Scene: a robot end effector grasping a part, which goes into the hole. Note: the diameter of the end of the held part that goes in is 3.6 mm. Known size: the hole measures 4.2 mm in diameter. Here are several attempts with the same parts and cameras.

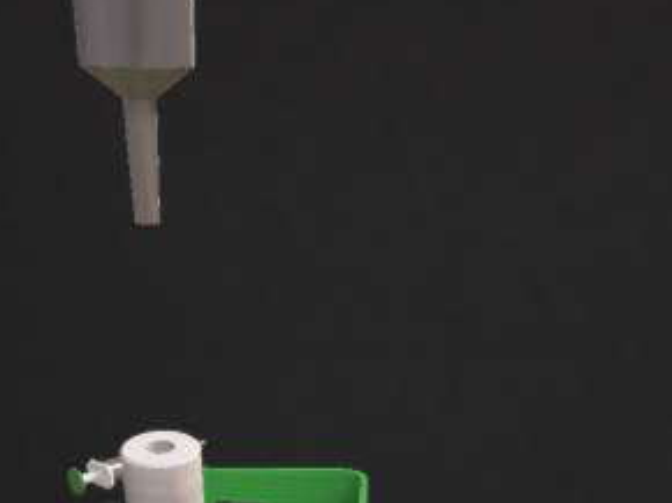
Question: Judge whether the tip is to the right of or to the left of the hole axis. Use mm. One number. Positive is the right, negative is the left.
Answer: +1.0

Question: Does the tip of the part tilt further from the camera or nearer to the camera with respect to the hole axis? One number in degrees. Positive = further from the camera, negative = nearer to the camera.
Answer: -0.3

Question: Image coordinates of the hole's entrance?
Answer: (160, 446)

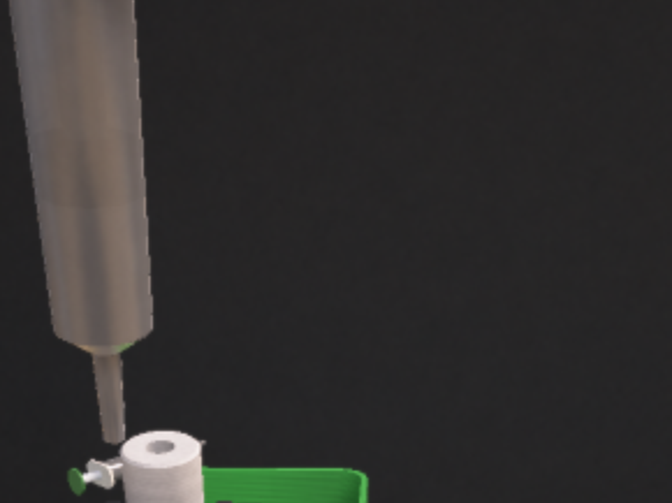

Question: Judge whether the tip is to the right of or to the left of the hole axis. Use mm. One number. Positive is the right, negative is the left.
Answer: -5.9

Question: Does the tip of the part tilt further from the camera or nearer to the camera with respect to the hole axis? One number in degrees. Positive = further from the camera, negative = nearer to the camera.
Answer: +3.6

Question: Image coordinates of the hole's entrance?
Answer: (160, 446)

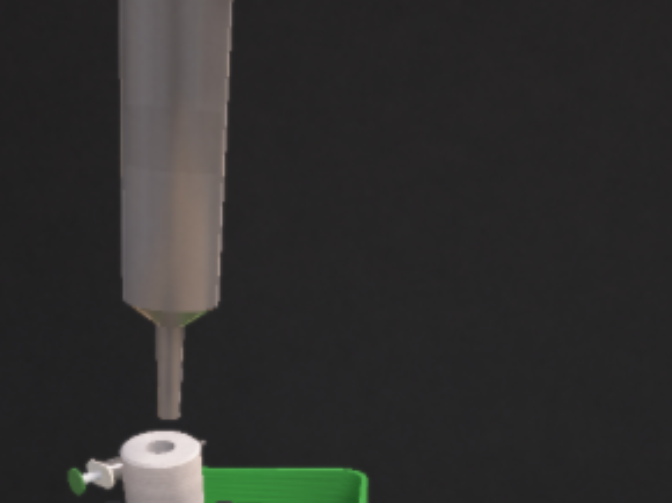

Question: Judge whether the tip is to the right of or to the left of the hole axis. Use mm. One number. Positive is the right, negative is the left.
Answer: +1.6

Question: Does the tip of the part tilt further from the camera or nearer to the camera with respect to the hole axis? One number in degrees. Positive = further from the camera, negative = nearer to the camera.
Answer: -2.8

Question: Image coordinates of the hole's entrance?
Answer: (160, 446)

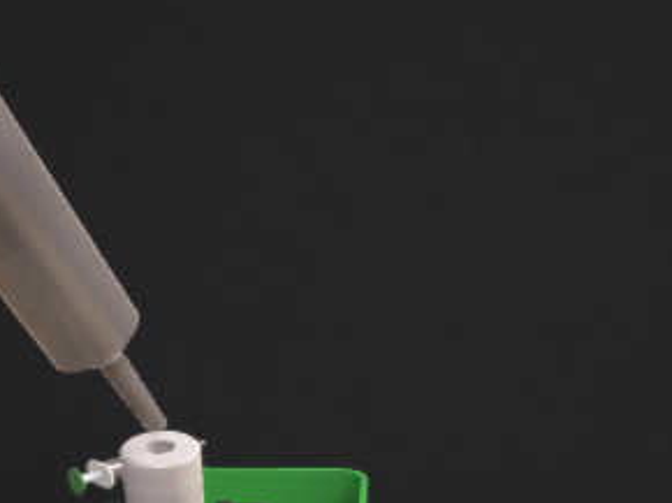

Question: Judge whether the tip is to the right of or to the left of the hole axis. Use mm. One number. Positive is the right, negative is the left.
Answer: 0.0

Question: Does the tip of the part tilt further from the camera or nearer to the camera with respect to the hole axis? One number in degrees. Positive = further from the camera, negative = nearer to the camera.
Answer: +12.8

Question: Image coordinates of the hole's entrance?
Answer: (160, 446)

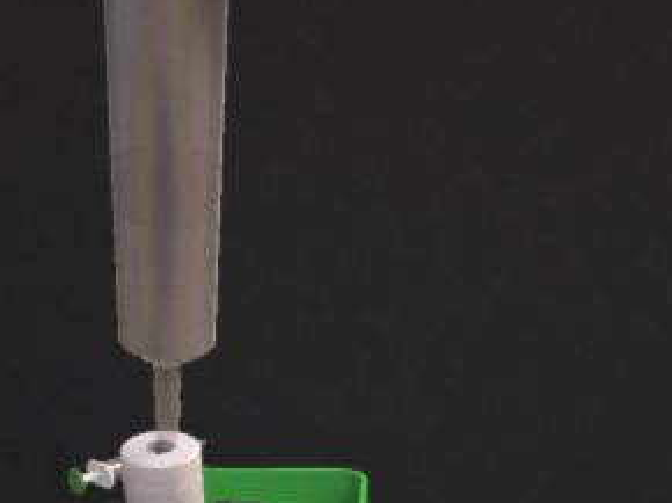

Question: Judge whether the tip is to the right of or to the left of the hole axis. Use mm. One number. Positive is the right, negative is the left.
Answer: +1.0

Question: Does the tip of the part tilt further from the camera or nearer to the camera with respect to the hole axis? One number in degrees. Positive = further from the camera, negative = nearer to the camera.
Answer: +7.0

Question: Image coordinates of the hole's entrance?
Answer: (160, 446)

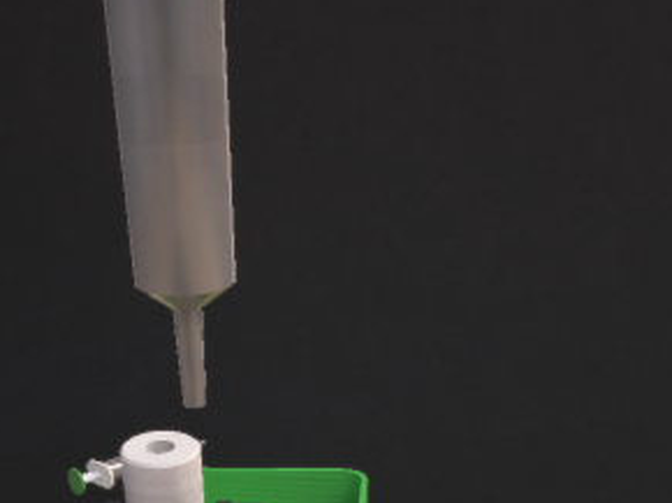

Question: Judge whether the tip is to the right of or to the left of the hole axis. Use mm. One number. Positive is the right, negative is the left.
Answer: +5.0

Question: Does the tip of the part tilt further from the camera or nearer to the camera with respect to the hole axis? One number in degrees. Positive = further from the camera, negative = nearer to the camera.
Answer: -1.1

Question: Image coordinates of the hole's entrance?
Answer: (160, 446)

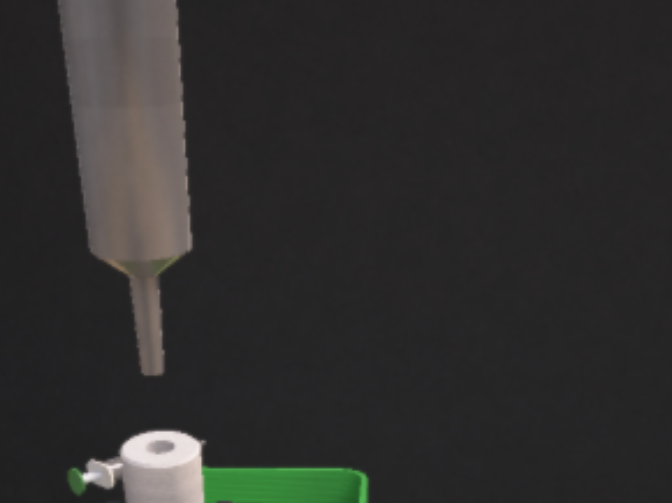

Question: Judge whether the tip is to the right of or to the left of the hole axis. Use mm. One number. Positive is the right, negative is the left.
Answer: 0.0

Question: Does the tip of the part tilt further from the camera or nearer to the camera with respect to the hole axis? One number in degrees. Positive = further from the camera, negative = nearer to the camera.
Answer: 0.0

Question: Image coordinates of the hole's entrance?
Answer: (160, 446)

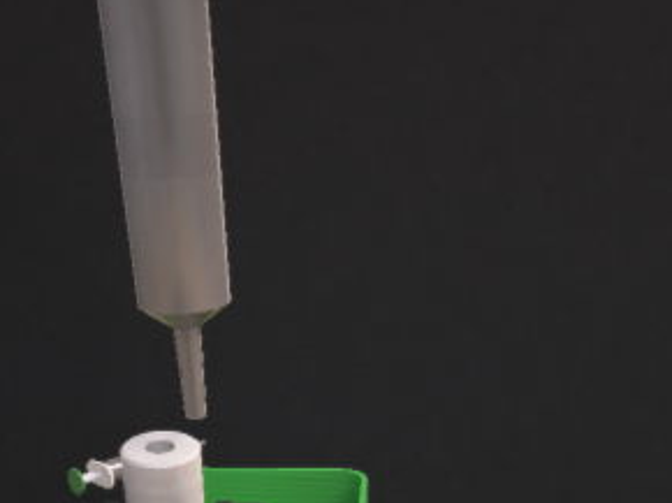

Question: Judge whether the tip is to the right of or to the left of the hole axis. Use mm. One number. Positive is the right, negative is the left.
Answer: +5.3

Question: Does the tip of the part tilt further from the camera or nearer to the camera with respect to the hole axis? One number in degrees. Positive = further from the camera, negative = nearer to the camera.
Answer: -3.9

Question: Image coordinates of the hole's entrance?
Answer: (160, 446)
